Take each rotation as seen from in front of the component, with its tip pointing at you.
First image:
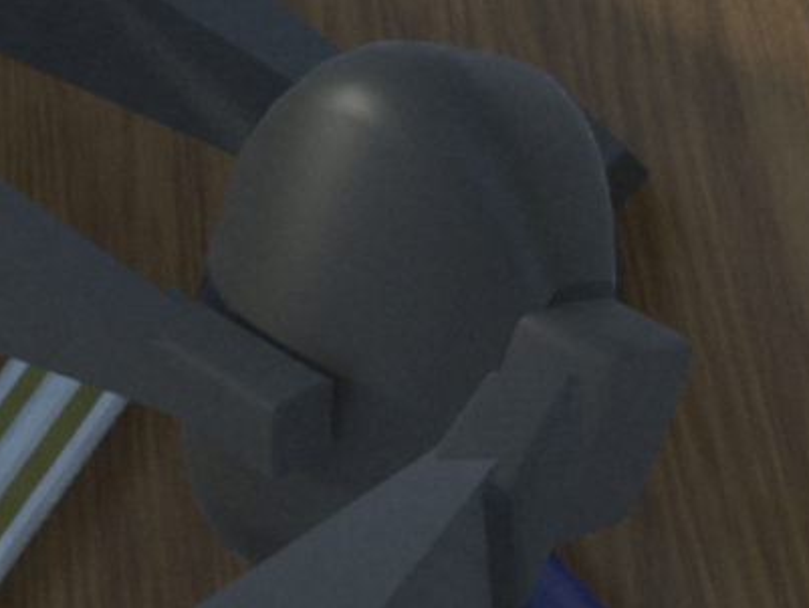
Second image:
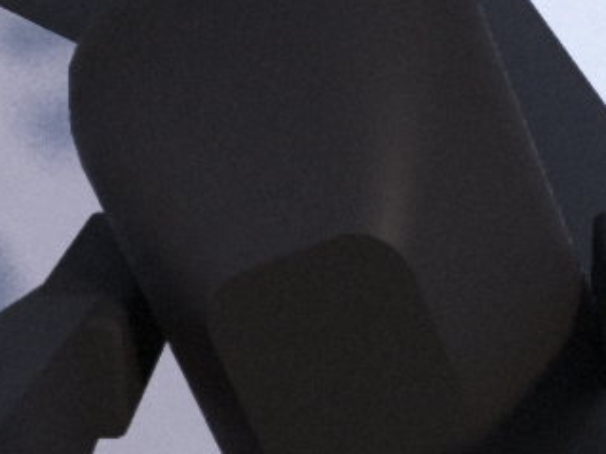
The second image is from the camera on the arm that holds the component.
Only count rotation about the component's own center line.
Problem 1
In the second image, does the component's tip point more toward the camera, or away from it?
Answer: away
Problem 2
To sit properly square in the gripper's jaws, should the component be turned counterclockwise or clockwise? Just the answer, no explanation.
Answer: counterclockwise
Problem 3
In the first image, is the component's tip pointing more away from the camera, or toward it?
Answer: toward
